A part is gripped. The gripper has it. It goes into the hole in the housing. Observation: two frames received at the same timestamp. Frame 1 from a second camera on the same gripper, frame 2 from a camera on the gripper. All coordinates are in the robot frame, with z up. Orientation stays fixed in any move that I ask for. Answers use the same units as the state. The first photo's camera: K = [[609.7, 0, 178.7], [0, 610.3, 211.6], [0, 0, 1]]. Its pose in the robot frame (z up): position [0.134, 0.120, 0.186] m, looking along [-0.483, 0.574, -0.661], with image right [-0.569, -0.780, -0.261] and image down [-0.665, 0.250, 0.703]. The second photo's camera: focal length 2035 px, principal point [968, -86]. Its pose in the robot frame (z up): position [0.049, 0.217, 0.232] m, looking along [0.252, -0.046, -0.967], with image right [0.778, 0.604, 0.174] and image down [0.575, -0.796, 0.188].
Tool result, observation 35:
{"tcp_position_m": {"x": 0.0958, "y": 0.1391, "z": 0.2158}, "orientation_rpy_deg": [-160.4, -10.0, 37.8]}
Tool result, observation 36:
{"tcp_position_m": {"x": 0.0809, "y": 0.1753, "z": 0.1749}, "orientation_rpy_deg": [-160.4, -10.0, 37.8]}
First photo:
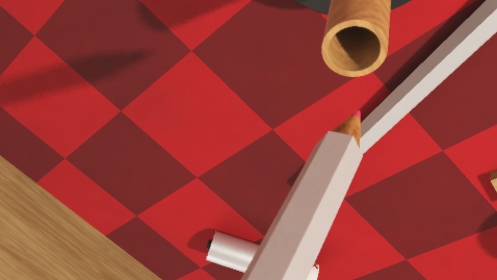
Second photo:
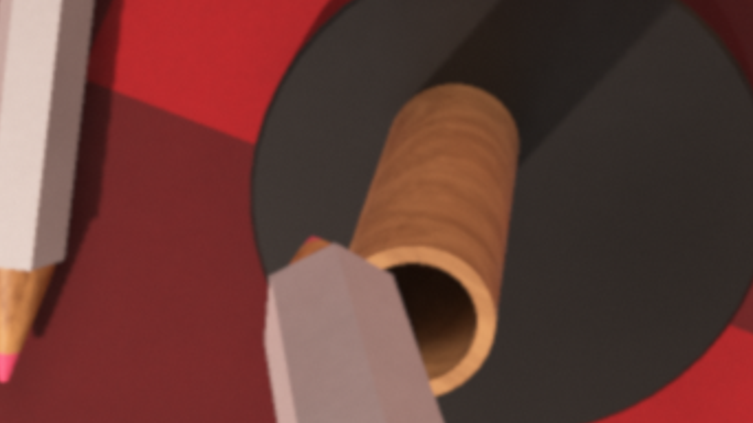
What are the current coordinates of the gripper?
{"x": 0.0809, "y": 0.1753, "z": 0.1749}
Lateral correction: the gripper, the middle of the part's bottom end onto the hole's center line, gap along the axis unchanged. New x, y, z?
{"x": 0.0918, "y": 0.1717, "z": 0.1749}
